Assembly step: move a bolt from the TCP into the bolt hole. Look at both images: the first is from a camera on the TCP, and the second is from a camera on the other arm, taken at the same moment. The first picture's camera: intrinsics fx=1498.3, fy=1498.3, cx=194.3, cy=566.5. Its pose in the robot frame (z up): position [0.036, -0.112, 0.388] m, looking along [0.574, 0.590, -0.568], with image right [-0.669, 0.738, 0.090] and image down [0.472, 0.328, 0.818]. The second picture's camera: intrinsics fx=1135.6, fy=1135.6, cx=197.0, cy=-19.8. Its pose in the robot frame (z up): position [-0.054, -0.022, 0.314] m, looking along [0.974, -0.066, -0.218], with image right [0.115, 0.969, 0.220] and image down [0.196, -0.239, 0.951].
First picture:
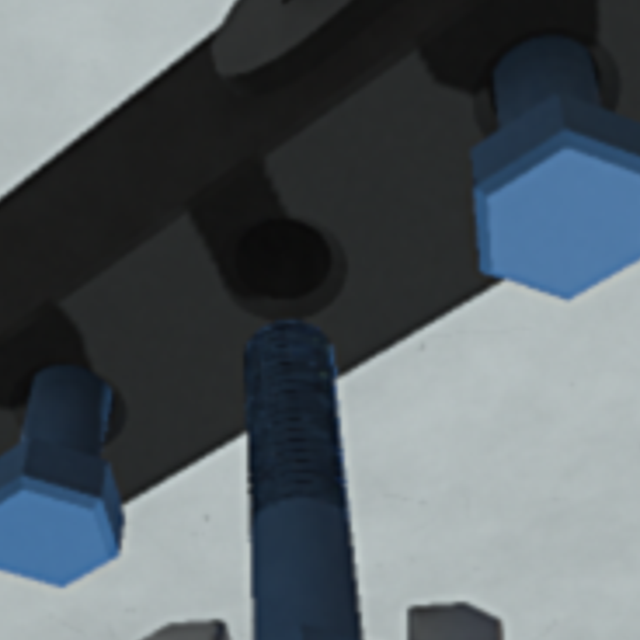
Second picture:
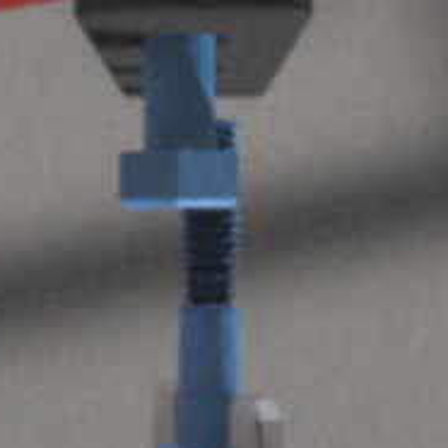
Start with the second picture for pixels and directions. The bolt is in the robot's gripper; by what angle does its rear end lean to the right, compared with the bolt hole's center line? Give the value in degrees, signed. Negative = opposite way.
-0.4

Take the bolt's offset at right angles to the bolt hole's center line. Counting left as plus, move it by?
3.7 mm

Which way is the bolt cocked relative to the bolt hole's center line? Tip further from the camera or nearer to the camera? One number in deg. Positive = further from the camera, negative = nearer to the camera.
5.5

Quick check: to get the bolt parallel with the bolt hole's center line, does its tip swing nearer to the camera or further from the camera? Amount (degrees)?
nearer, 5.5 degrees

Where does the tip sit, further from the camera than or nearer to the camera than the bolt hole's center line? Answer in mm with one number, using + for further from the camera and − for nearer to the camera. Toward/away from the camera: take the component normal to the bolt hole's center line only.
2.0

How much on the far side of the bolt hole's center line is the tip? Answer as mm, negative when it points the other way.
2.0
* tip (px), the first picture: [288, 355]
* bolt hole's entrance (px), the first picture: [282, 269]
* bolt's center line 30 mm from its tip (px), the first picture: [304, 593]
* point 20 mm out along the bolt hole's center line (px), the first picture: [273, 418]
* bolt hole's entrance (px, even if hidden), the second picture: [181, 70]
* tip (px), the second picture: [209, 123]
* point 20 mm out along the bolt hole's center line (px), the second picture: [181, 224]
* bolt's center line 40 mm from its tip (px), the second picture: [209, 446]
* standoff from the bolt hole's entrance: 6.8 mm
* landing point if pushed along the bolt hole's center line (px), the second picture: [209, 72]
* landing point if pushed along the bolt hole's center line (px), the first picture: [290, 307]
